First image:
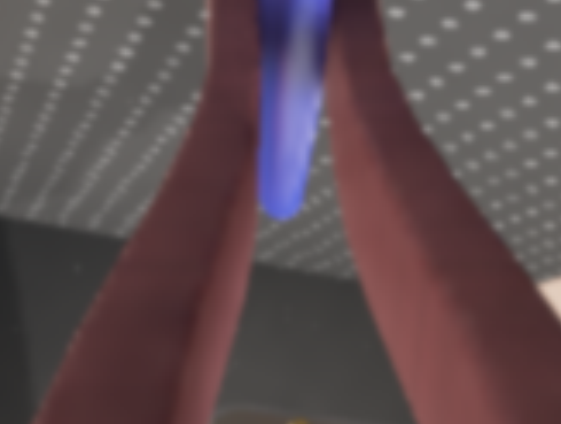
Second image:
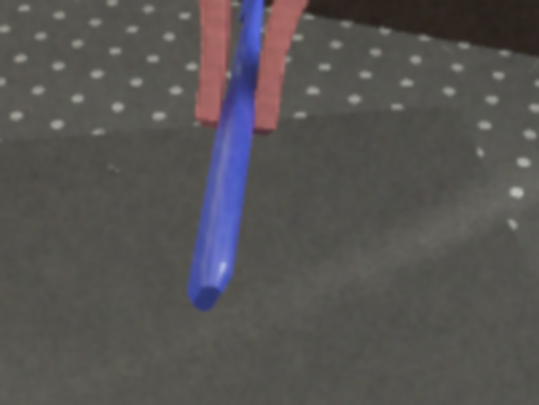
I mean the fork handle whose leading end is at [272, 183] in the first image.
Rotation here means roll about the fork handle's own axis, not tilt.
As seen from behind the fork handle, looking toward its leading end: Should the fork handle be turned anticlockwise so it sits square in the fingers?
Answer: No
